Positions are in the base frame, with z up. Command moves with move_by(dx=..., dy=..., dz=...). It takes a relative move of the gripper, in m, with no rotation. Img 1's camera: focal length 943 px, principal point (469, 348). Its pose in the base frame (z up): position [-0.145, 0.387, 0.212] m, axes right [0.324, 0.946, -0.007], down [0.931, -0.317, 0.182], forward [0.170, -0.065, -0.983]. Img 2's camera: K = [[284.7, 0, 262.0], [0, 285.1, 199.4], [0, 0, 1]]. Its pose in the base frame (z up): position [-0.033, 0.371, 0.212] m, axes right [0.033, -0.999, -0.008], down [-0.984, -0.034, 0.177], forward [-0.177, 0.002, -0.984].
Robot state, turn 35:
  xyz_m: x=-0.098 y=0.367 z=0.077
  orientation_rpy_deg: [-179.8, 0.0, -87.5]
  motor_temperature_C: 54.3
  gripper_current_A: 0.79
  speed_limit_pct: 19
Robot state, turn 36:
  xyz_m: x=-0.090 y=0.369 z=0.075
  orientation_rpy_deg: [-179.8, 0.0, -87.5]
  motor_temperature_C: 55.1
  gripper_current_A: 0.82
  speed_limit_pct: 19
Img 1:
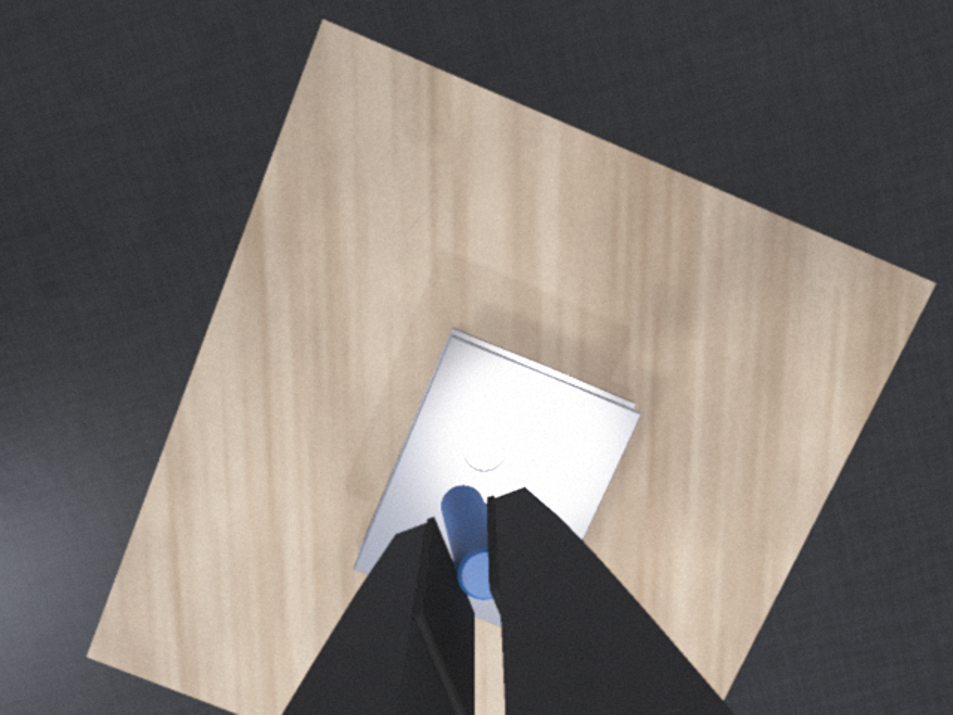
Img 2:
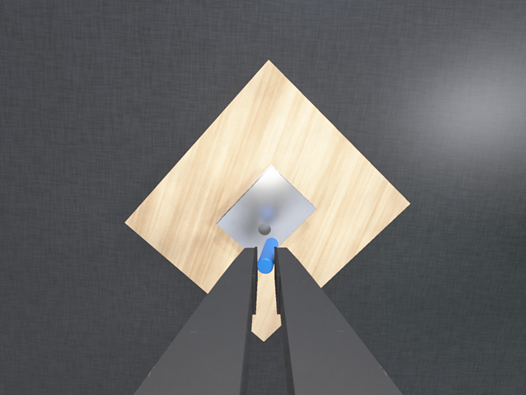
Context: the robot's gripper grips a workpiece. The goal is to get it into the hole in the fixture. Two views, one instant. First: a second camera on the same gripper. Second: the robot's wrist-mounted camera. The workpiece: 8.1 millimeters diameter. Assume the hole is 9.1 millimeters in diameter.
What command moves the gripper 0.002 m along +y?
move_by(dx=0.000, dy=0.002, dz=0.000)
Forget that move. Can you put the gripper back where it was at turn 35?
move_by(dx=-0.008, dy=-0.002, dz=0.002)
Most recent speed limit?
19%
